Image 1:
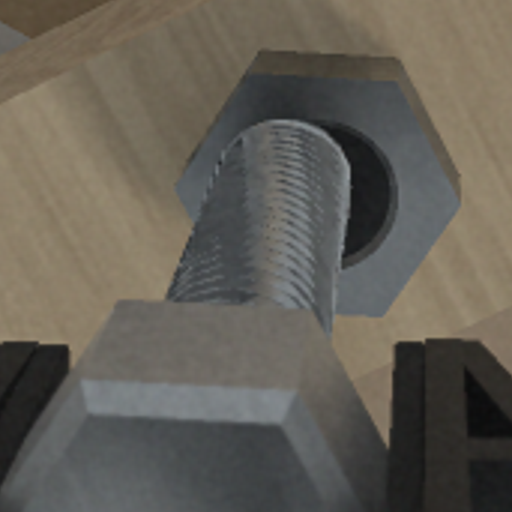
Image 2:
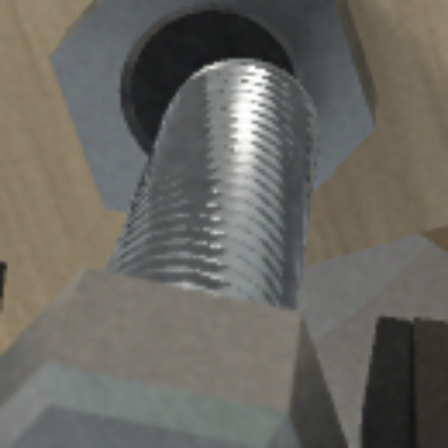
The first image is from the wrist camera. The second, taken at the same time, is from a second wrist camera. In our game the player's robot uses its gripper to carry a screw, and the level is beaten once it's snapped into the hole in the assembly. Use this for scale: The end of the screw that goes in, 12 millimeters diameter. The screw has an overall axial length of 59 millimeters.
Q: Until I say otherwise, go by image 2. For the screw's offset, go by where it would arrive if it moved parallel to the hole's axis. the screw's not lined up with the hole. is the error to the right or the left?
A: to the right

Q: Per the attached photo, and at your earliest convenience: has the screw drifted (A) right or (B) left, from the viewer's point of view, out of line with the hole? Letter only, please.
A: A

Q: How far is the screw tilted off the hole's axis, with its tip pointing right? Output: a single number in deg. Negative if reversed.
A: 0

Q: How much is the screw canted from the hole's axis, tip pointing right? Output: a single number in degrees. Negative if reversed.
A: 0

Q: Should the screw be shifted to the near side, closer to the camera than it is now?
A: Yes
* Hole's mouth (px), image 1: [318, 197]
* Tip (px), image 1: [284, 181]
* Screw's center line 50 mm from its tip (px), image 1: [203, 480]
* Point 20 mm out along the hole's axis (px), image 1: [299, 287]
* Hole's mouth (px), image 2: [212, 93]
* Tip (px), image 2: [243, 130]
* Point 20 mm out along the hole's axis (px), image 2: [179, 194]
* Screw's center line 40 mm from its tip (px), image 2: [175, 387]
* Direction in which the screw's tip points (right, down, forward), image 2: [-0.01, -0.20, 0.98]
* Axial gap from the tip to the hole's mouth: 0.0015 m
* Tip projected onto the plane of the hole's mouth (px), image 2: [245, 123]
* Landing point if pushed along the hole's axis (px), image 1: [286, 176]
